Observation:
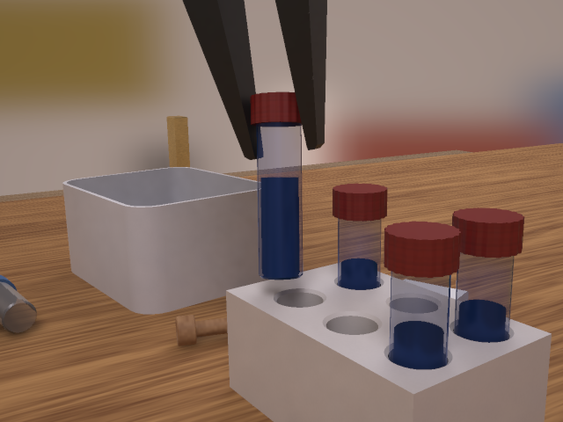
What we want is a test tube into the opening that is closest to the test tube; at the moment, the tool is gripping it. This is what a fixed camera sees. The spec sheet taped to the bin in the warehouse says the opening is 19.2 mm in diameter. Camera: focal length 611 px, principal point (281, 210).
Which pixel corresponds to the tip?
(280, 276)
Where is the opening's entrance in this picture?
(299, 297)
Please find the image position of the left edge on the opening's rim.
(276, 297)
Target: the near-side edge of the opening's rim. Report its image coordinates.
(300, 306)
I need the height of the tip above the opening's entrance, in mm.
7.1
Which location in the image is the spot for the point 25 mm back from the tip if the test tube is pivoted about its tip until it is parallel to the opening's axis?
(279, 218)
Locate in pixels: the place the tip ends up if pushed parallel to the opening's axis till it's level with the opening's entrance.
(281, 292)
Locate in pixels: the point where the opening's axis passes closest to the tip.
(299, 281)
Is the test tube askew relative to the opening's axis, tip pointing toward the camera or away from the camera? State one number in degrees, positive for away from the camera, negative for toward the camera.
-10
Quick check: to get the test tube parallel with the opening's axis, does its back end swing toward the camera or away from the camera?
toward
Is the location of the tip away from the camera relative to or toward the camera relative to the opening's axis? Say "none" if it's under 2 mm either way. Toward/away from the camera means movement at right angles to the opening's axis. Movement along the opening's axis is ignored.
away
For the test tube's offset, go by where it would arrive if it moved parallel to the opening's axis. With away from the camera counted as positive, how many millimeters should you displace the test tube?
-5.9 mm
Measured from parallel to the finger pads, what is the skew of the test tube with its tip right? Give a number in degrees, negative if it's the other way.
-7
